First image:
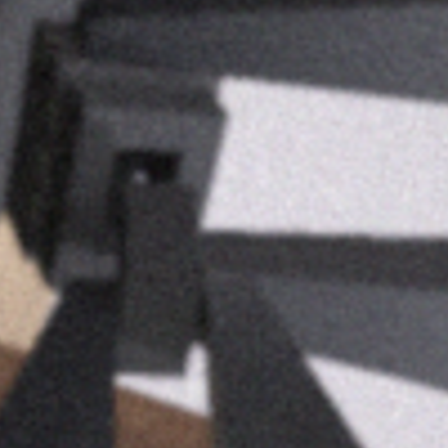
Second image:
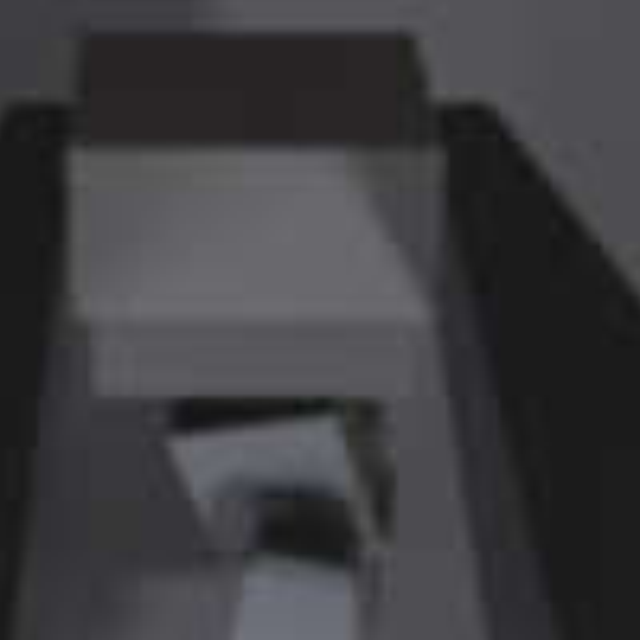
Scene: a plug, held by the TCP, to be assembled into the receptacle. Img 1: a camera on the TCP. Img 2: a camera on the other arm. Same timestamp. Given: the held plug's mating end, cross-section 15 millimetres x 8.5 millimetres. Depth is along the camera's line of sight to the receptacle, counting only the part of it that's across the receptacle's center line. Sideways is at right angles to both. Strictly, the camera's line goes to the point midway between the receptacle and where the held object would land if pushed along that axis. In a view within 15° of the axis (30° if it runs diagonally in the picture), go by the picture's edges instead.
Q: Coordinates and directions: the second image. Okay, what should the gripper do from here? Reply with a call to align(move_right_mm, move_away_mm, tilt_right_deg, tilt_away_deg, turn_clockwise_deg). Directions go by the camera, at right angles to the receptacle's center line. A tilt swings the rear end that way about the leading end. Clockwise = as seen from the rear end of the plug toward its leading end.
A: align(-0.4, 1.0, -17, -12, 8)
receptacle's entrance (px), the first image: (138, 203)
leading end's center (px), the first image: (154, 224)
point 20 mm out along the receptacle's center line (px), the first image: (183, 286)
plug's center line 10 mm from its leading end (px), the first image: (156, 283)
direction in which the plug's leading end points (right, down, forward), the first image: [-0.01, -0.78, 0.63]
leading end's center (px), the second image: (252, 390)
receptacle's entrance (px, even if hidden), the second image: (249, 338)
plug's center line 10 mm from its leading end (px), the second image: (284, 467)
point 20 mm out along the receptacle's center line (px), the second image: (246, 527)
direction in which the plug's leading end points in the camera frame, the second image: [-0.30, -0.75, -0.60]
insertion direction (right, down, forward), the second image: [0.00, -0.89, -0.46]
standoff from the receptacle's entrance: 4.7 mm
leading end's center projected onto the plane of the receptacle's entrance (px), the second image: (253, 344)
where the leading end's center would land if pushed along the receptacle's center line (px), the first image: (145, 206)

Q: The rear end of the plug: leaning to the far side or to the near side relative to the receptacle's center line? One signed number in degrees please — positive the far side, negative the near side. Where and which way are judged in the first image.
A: 8

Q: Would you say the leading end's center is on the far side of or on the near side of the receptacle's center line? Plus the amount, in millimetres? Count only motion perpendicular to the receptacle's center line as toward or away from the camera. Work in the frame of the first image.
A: 0.9 mm to the far side
